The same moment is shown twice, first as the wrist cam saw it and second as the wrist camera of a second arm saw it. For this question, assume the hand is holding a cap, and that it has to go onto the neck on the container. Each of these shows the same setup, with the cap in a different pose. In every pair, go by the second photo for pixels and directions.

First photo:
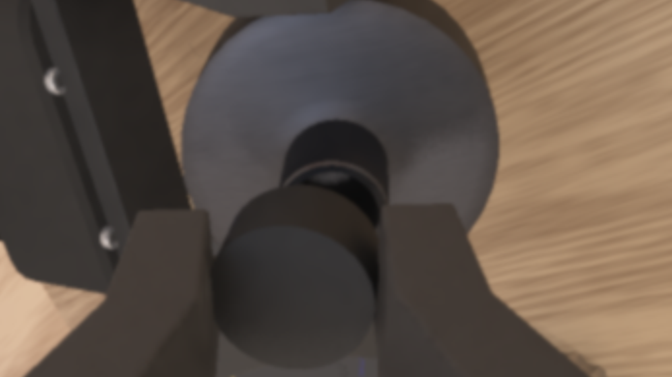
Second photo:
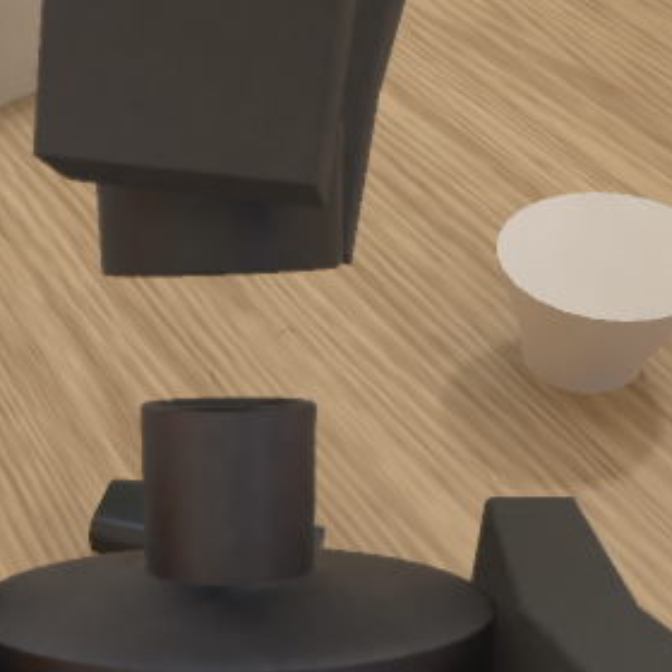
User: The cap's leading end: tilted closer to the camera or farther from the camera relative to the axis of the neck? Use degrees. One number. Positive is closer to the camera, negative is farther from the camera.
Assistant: -5

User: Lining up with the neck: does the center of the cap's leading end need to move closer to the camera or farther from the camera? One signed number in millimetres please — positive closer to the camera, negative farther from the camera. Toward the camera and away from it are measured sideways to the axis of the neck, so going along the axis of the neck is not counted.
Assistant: -3.4
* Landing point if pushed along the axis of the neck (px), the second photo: [222, 404]

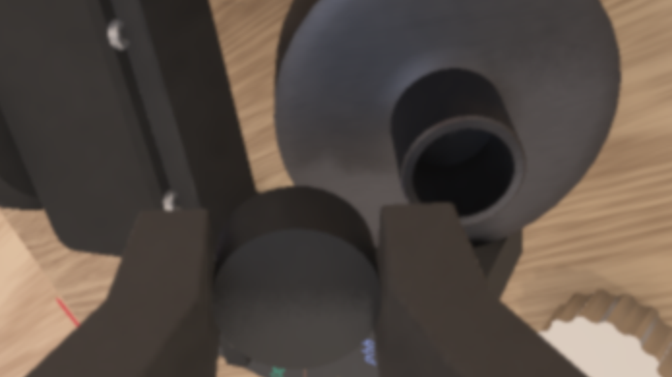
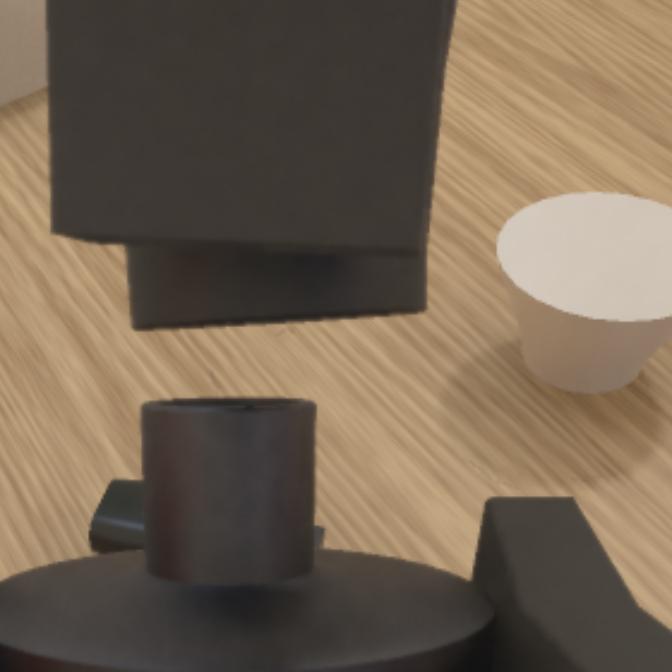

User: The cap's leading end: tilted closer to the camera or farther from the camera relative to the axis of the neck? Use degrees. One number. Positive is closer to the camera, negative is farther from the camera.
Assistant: 0

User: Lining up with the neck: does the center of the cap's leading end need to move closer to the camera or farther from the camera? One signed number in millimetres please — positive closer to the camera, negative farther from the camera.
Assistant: -24.9
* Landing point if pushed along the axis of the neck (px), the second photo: [277, 421]

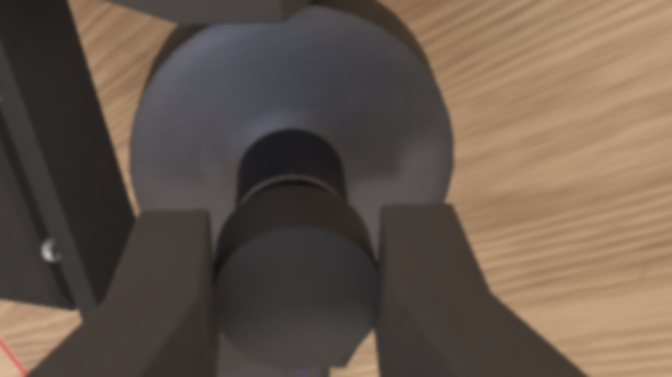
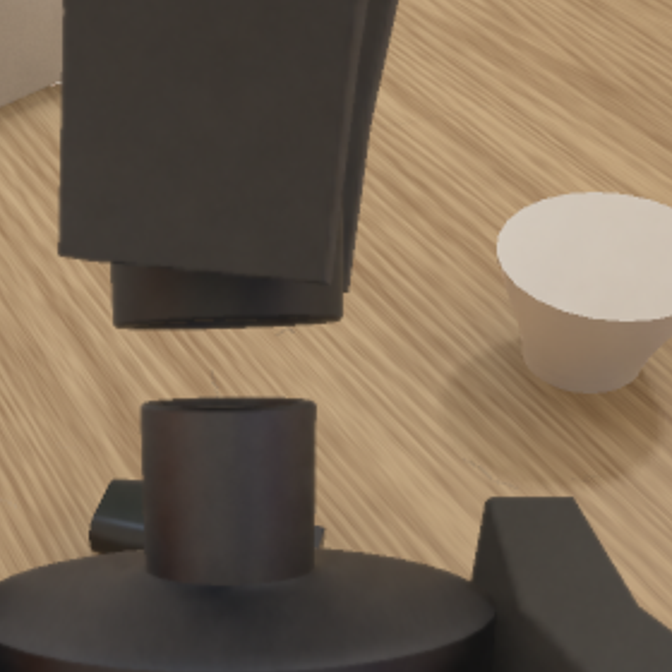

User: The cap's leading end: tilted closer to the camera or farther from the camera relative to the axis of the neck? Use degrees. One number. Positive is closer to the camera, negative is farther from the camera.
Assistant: +2

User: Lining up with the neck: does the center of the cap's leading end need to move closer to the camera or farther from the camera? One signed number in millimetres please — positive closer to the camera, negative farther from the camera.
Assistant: +0.1
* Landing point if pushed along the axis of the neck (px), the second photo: [228, 401]

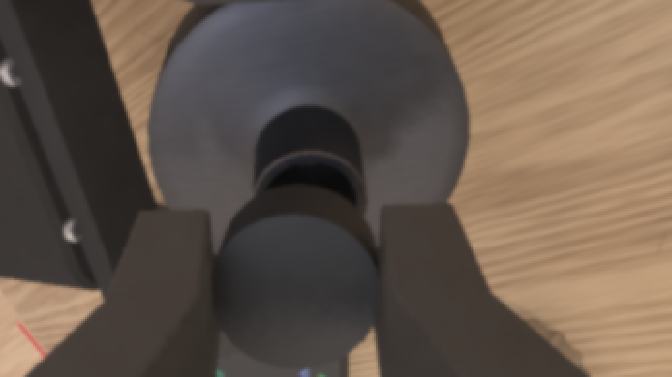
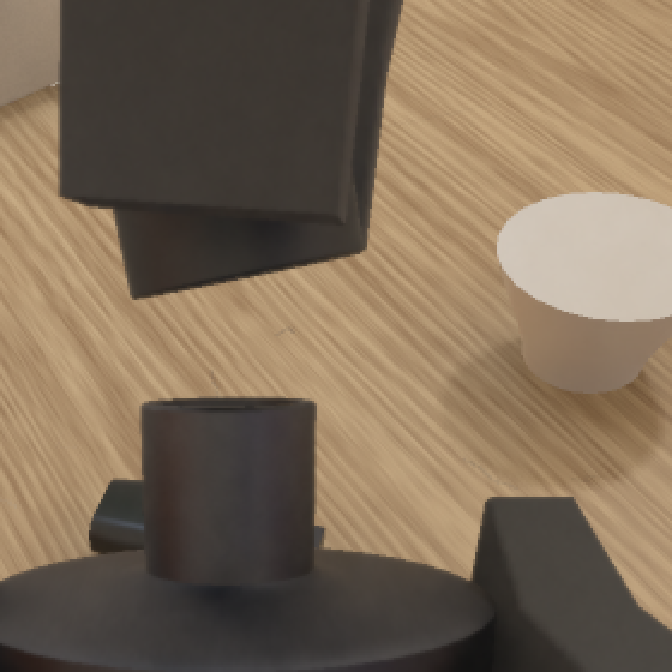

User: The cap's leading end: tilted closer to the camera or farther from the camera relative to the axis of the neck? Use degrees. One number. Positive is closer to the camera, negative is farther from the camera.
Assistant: -2

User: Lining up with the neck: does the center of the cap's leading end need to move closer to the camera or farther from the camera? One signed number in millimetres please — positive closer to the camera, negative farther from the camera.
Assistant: -2.2
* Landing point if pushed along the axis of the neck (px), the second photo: [247, 403]

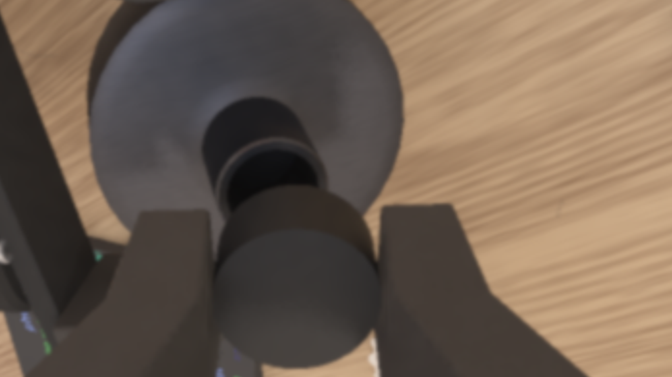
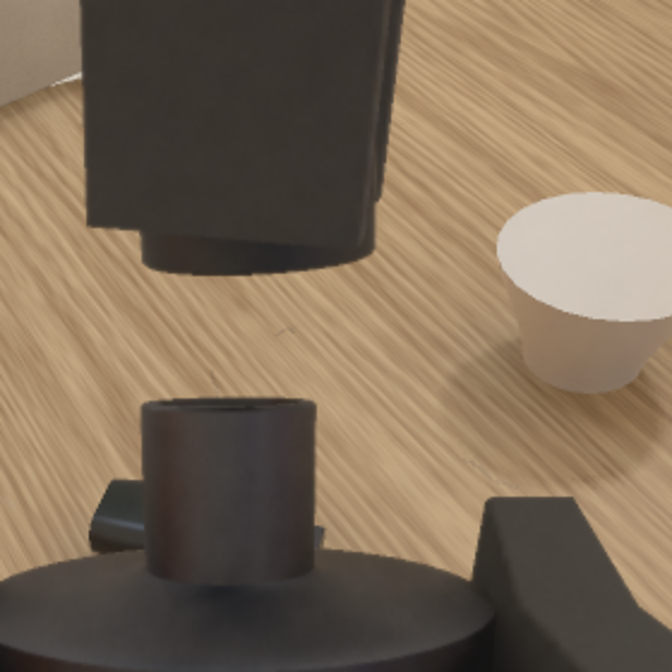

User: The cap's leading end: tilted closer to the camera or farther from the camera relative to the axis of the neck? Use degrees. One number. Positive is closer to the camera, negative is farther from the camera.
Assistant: -11
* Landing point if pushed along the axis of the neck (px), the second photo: [258, 401]

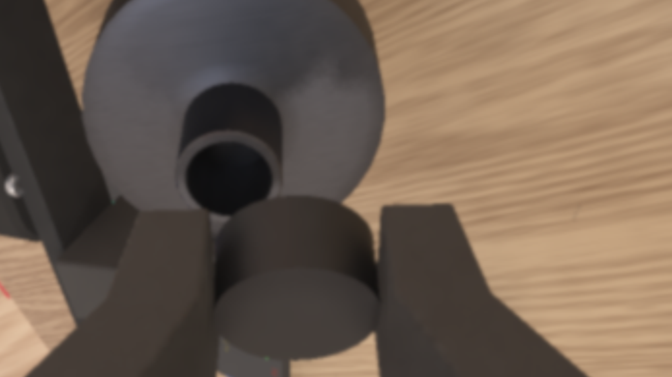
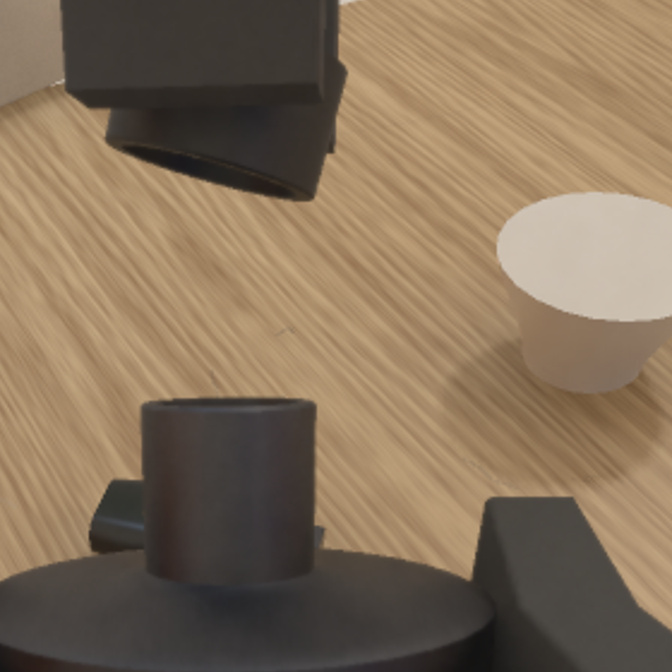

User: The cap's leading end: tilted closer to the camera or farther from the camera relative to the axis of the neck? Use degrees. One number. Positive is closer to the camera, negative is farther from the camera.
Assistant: -1

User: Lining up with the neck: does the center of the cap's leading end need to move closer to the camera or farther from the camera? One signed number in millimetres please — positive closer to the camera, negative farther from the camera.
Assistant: +10.7
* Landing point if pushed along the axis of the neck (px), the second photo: [212, 396]
